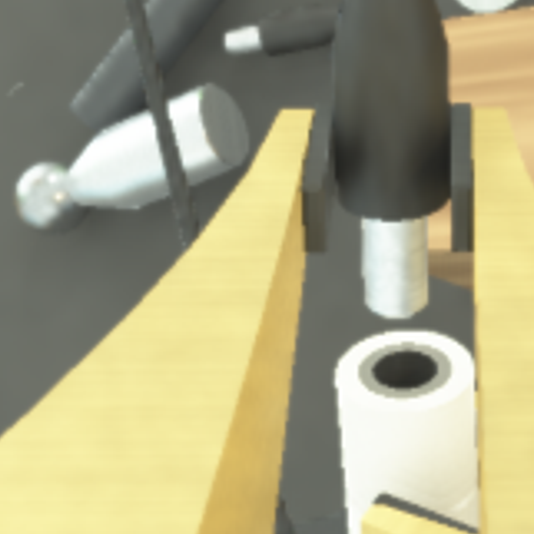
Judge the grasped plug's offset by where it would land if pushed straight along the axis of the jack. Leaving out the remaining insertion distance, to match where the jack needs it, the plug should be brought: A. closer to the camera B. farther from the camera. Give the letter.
B

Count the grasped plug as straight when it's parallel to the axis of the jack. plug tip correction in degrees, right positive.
2

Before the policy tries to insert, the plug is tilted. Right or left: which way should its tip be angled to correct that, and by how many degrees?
Right, 2 degrees
